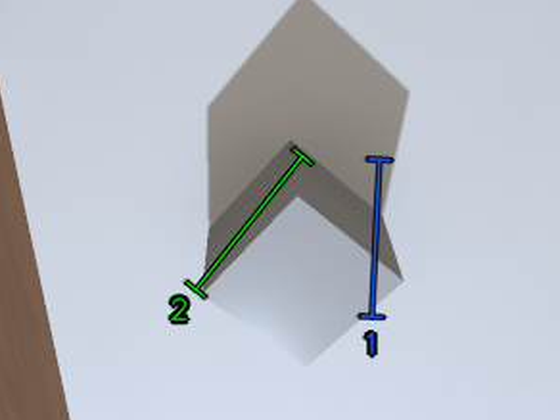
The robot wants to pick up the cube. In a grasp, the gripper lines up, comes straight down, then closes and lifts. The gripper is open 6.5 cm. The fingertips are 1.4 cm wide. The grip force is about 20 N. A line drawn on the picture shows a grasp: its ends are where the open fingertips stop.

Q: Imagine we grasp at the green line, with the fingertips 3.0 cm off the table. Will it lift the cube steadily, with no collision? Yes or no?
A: Yes
